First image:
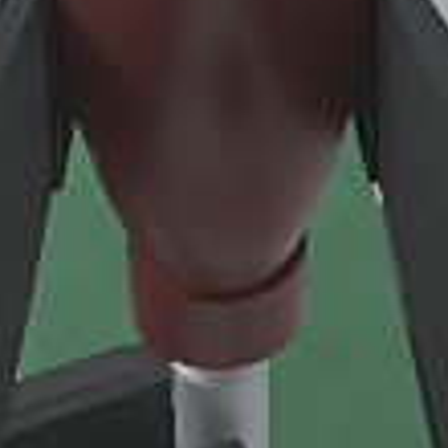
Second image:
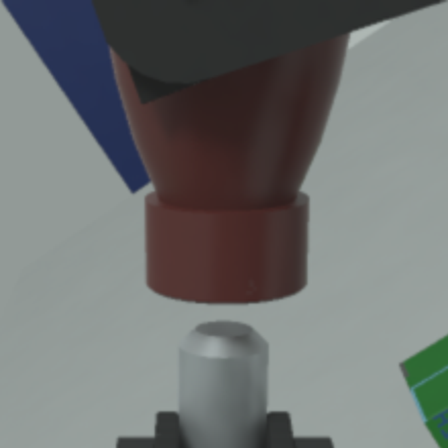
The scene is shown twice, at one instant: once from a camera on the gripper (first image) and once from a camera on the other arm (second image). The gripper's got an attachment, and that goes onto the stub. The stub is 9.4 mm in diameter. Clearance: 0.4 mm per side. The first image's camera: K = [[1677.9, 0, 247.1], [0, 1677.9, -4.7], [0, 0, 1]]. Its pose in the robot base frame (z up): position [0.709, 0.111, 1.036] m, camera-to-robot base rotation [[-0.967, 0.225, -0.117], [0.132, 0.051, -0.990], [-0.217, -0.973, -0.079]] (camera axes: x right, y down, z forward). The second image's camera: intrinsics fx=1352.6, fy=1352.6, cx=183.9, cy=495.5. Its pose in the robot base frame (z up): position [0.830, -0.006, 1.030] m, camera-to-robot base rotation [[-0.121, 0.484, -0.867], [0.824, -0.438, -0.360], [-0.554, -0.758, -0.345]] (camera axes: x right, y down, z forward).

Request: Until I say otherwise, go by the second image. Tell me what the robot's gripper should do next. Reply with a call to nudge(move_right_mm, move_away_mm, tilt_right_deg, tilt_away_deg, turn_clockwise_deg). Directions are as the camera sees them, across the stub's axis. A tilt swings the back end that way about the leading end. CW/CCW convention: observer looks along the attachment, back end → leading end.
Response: nudge(-0.2, 0.2, 0, 0, 0)
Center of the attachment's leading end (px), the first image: (218, 305)
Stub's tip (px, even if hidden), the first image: (220, 337)
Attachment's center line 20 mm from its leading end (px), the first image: (214, 142)
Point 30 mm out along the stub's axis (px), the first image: (214, 94)
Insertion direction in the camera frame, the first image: [0.01, 0.81, 0.59]
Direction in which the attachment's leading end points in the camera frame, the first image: [0.01, 0.81, 0.59]
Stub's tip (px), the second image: (223, 328)
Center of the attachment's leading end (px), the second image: (226, 284)
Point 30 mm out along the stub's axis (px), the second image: (227, 22)
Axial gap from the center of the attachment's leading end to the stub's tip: 4.7 mm
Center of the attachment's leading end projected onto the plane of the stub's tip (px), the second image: (225, 329)
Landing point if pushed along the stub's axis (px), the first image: (219, 339)
